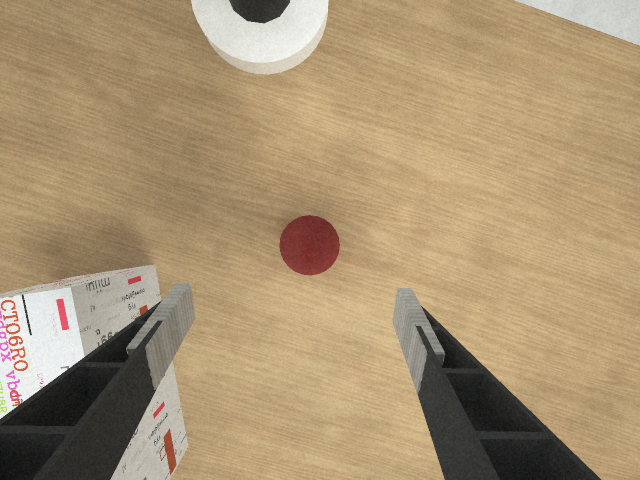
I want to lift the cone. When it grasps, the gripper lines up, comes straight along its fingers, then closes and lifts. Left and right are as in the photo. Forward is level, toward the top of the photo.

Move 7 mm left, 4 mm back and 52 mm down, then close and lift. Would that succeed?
No

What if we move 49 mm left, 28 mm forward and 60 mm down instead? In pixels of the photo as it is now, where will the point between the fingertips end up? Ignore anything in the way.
(222, 236)

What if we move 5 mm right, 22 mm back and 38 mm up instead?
(304, 392)
